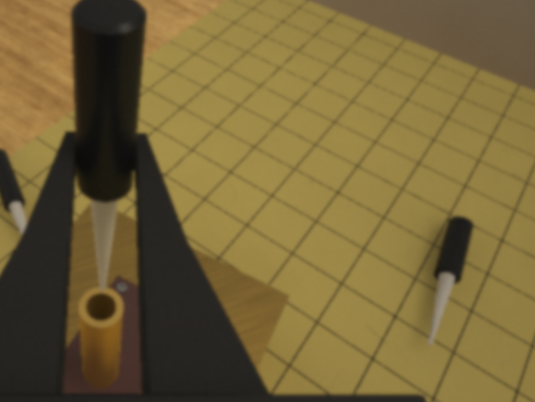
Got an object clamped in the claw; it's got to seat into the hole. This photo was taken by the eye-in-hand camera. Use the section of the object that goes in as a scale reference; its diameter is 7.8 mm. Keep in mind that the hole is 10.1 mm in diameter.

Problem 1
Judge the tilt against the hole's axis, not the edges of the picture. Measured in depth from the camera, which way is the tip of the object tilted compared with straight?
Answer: Toward the camera
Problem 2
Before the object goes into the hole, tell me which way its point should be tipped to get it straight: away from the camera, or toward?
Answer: Away
